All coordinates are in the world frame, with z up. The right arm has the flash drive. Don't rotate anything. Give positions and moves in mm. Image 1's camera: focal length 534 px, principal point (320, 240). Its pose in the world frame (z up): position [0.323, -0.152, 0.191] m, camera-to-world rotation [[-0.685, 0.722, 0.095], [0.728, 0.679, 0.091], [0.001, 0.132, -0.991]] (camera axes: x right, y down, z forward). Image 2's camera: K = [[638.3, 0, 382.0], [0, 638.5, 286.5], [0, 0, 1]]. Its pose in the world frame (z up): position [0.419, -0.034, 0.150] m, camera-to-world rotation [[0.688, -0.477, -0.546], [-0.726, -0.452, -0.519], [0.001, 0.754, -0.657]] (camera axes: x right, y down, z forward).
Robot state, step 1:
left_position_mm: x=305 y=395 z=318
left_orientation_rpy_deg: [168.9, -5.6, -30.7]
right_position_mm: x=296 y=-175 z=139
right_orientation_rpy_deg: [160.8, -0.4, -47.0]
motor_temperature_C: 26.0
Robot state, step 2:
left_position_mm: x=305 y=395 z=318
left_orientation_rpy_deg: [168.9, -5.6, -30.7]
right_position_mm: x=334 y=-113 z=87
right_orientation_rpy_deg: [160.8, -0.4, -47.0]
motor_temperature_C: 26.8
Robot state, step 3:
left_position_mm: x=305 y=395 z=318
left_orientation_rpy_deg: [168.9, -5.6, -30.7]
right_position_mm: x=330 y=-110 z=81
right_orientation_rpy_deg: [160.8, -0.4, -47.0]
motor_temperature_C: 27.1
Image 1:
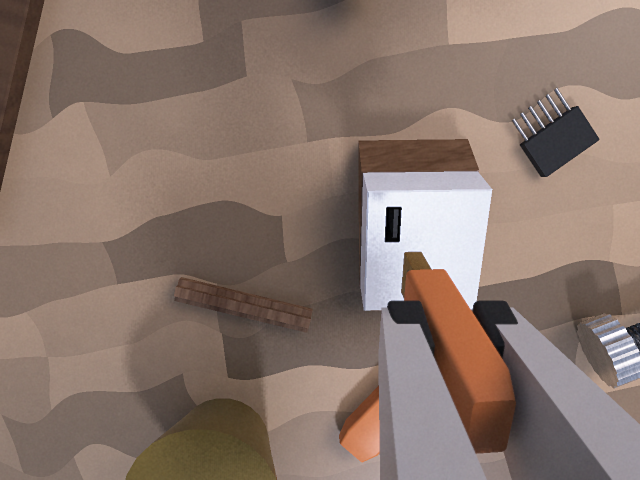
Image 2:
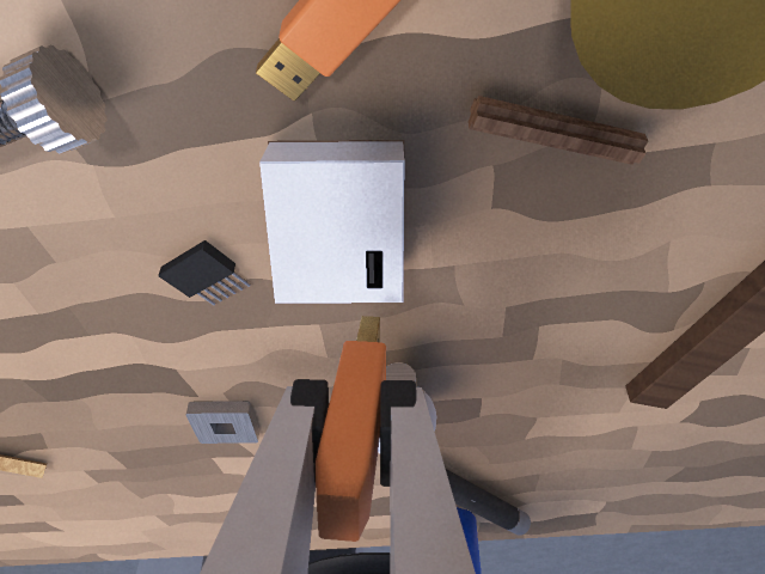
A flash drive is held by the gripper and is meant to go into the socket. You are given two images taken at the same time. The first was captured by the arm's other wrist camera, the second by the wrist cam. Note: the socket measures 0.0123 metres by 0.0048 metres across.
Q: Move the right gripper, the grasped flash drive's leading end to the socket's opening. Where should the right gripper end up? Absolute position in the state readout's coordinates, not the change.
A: x=324 y=-117 z=51
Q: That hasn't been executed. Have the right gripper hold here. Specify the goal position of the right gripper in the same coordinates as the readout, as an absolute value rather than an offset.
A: x=330 y=-110 z=81
